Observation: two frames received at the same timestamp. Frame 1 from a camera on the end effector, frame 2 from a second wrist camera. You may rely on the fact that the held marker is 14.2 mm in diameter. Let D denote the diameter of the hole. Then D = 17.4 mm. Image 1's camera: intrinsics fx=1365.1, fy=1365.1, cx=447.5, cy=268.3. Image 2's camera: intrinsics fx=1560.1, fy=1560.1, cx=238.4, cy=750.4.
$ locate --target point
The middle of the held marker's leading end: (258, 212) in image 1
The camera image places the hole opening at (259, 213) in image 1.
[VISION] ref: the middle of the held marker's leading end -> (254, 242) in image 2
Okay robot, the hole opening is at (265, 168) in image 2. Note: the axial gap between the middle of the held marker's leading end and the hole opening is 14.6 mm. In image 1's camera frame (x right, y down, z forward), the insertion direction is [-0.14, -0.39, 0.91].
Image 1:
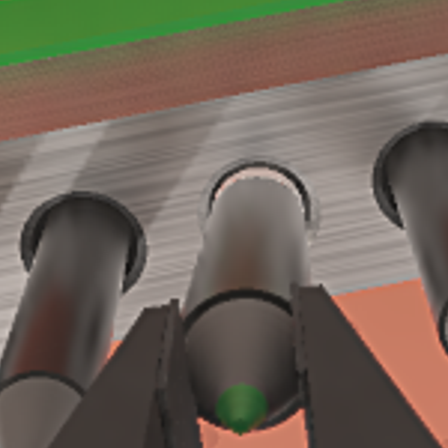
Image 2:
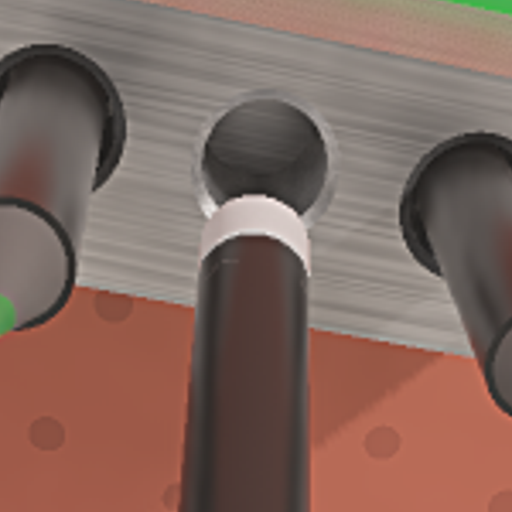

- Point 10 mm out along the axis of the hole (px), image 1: (261, 236)
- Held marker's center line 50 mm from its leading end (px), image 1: (252, 280)
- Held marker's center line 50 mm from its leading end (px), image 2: (245, 473)
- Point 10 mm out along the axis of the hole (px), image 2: (268, 189)
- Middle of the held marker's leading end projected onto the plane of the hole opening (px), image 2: (251, 209)
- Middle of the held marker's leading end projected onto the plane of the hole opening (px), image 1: (257, 180)

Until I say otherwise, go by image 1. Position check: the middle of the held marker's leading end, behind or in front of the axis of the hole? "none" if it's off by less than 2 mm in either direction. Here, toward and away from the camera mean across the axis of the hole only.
In front

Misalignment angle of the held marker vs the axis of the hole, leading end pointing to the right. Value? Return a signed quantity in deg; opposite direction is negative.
1

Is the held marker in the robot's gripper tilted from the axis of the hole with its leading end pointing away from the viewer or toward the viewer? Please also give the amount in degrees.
Away, 11°

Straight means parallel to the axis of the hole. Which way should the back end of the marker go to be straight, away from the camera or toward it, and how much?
Away from the camera, 11 degrees.

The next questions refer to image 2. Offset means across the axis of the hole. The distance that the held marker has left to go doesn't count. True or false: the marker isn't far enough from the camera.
False

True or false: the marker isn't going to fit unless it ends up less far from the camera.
True
